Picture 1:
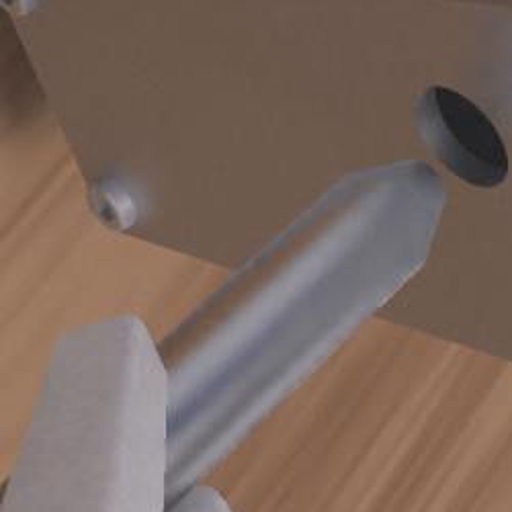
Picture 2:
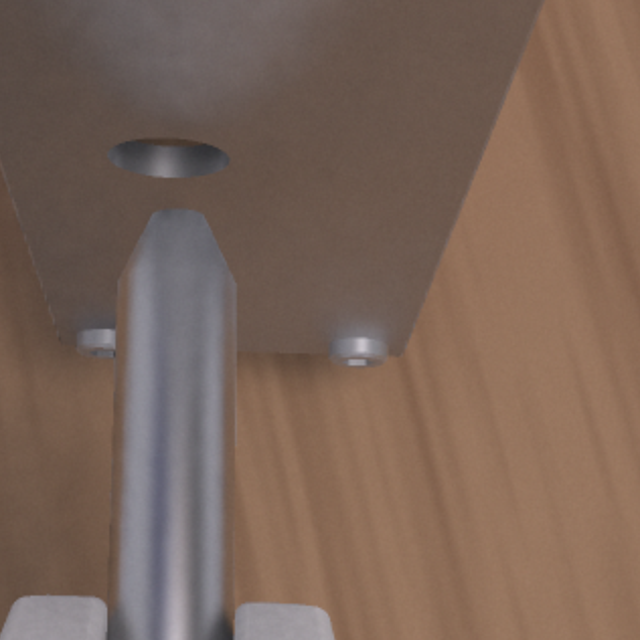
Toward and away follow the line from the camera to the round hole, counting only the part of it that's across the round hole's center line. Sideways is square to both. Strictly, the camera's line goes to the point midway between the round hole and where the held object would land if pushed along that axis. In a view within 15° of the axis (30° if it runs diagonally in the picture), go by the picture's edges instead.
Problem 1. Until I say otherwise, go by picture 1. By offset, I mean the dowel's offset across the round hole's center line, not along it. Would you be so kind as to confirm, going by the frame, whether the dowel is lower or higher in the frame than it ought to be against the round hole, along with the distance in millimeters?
Lower, 1 mm

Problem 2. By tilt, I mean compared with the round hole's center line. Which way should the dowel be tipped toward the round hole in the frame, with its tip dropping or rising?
dropping

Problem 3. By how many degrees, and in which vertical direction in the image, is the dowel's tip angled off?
2° up

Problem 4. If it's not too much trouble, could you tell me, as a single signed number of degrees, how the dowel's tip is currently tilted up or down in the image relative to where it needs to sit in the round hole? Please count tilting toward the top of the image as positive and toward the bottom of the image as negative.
+2°
